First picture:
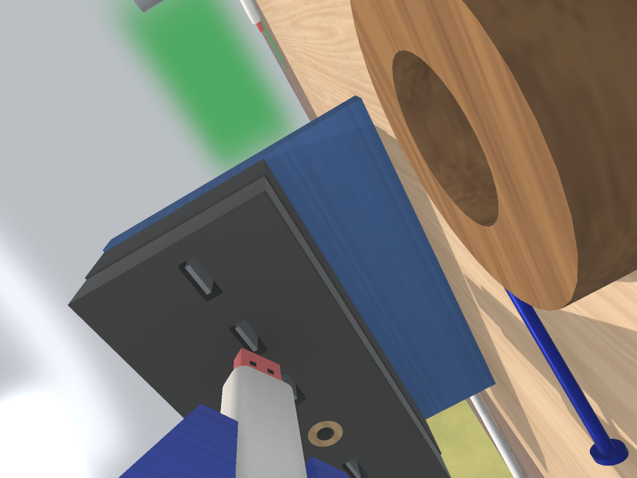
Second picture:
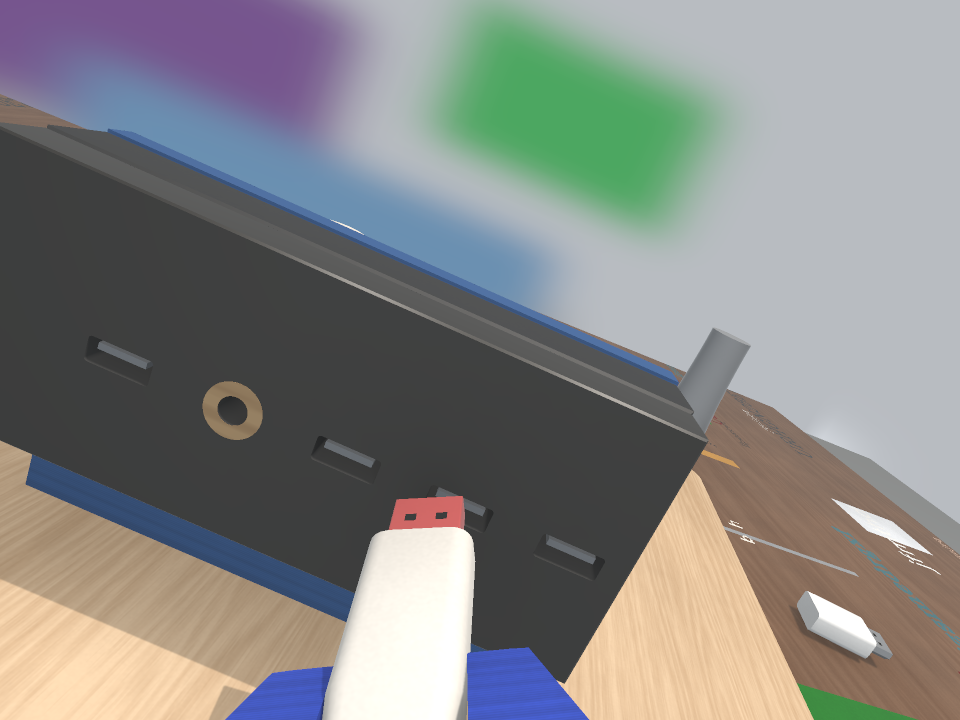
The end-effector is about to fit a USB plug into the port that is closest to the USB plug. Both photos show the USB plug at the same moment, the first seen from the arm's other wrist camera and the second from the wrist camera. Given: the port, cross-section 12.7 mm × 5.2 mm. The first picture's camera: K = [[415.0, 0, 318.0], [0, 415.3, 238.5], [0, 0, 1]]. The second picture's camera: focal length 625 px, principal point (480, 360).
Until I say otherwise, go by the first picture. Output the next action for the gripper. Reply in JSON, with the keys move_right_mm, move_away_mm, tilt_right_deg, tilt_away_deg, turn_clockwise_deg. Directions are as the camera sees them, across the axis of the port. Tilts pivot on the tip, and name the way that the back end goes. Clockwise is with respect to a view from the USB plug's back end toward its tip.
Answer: {"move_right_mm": -2.2, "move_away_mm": -4.5, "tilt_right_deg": -1, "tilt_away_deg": 8, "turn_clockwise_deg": 28}
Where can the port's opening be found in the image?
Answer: (249, 339)
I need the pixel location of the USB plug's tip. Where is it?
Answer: (257, 362)
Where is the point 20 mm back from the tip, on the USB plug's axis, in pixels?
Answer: (259, 410)
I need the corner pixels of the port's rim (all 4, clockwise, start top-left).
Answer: (228, 328), (244, 319), (269, 350), (253, 358)
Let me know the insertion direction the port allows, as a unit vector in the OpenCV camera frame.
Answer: [-0.14, -0.40, 0.90]
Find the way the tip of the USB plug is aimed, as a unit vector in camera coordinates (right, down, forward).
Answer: [-0.16, -0.28, 0.95]
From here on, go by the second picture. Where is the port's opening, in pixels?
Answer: (457, 509)
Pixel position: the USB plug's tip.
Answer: (430, 507)
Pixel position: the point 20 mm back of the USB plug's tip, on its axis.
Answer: (417, 587)
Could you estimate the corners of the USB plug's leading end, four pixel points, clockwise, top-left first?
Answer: (396, 498), (463, 495), (465, 516), (399, 519)
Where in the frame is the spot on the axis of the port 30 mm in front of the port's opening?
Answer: (430, 614)
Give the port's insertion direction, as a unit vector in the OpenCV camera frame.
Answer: [0.09, -0.27, 0.96]
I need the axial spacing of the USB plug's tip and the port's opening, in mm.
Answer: 4.2
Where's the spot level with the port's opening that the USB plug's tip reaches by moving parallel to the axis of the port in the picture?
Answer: (434, 496)
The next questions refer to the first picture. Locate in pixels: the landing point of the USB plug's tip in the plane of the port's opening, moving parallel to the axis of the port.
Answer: (257, 352)
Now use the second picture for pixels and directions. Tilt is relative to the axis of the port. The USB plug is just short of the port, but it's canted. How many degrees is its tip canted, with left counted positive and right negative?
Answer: +5°
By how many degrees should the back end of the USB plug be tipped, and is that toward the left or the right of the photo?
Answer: 5°, toward the left.
